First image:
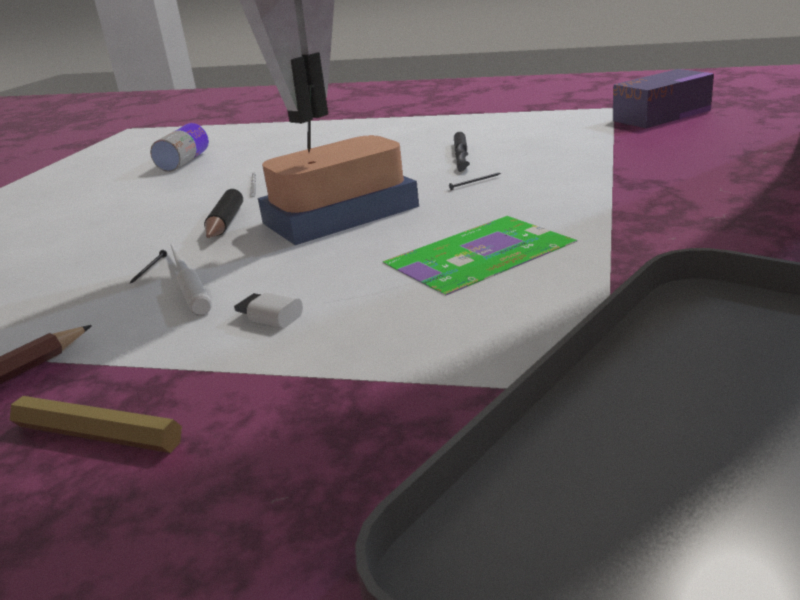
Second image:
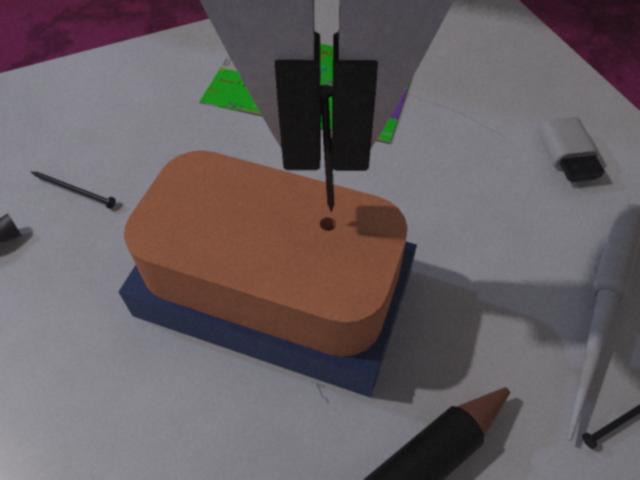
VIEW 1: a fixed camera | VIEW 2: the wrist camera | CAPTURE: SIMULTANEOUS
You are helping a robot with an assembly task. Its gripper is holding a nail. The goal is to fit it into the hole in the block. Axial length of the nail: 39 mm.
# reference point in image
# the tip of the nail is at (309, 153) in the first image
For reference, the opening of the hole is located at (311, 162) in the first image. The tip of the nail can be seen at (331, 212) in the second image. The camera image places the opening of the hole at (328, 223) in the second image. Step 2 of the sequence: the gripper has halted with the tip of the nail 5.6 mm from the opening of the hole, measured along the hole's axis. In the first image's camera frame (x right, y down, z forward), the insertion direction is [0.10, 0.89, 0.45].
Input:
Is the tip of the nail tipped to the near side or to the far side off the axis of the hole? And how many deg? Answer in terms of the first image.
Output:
Far side, 6°
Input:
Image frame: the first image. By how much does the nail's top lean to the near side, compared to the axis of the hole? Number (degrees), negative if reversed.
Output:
6
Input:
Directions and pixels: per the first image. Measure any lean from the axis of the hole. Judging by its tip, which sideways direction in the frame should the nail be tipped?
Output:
Right
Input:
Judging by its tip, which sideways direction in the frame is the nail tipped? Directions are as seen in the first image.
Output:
Left
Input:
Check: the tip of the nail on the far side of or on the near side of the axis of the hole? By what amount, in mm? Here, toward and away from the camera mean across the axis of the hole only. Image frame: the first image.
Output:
Near side, 0.6 mm
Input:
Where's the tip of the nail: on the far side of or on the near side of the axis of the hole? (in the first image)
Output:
Near side
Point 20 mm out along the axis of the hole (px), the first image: (306, 127)
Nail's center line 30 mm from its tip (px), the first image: (309, 101)
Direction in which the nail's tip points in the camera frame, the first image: [-0.07, 0.86, 0.51]
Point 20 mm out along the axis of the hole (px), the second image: (328, 178)
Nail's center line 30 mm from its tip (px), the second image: (326, 122)
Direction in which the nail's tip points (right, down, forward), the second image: [0.06, 0.71, 0.71]
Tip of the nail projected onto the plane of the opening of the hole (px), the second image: (331, 223)
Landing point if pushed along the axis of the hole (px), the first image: (310, 163)
